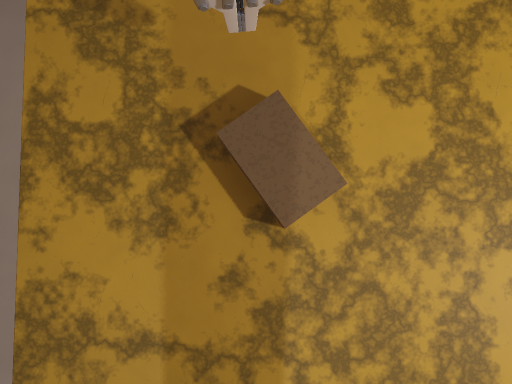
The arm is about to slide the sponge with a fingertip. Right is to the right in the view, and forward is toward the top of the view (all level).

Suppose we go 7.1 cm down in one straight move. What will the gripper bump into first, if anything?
The table
